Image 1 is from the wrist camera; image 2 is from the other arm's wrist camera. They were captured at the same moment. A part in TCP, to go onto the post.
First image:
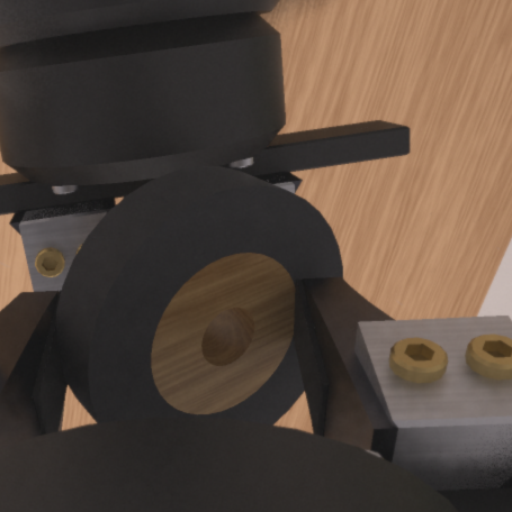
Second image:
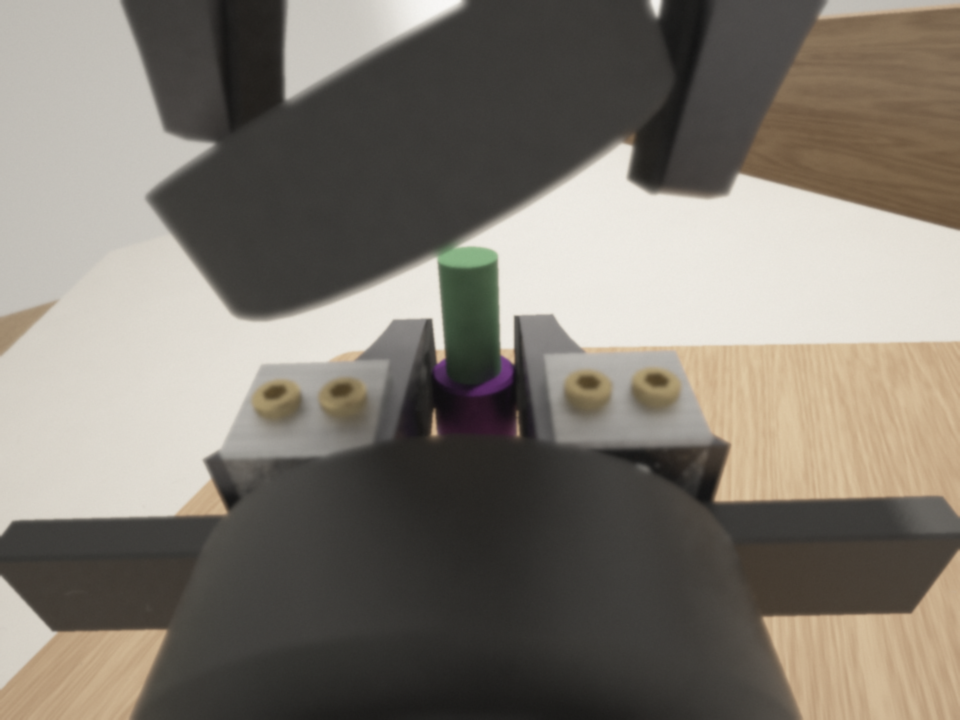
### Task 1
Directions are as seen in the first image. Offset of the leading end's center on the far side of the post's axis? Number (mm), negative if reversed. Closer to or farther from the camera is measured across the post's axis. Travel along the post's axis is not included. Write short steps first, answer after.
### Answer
The first image: leading end at (185, 305), post at (183, 380)
The second image: leading end at (443, 192), post at (467, 256)
Let g be the gap along the axis, d the offset away from the first image's camera, and s the offset to the right in the first image
s ≈ 4.0 mm
In the first image it looks -12.2 mm out along the axis: 0.57 g + 0.82 d - 0.02 s = -12.2
In the second image it looks 6.5 mm out along the axis: 0.94 g + 0.34 d - 0.02 s = 6.5
Solving: g = 16.5 mm, d = -26.2 mm
So: -26.2
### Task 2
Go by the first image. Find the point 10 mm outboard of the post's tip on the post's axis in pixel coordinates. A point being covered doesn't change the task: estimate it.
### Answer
(190, 408)
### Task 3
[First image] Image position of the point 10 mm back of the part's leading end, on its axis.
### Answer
(219, 330)
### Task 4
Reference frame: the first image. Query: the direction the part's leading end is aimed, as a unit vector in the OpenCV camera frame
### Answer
[-0.52, -0.42, 0.74]
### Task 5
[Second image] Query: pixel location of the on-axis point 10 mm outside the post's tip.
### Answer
(464, 191)
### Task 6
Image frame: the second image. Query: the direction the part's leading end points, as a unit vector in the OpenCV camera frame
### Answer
[0.45, 0.80, 0.41]
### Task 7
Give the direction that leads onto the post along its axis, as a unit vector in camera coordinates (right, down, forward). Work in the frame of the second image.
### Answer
[0.04, 0.87, 0.50]
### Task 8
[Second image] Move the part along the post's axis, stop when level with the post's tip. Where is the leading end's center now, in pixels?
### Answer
(453, 335)
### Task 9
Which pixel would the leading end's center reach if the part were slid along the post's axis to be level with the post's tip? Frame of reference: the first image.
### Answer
(174, 266)
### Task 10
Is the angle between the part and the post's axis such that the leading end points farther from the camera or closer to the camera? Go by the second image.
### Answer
closer
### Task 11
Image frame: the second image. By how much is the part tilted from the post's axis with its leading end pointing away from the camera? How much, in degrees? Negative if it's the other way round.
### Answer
-4
